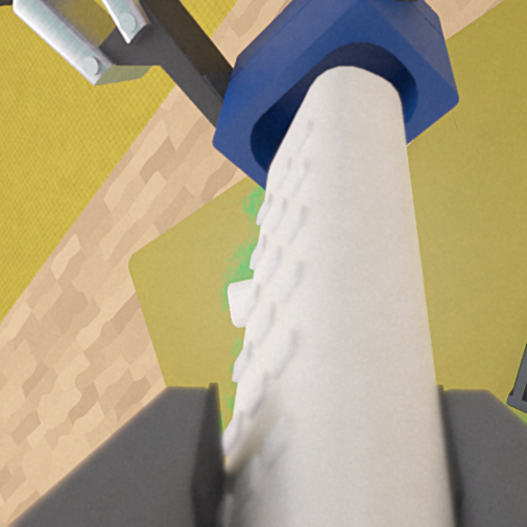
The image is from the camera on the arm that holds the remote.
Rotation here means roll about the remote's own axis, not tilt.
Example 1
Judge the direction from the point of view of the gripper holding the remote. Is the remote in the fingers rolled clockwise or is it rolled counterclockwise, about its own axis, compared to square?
clockwise

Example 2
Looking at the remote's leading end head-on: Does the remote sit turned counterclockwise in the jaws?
yes

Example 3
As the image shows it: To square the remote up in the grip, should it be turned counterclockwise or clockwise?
counterclockwise
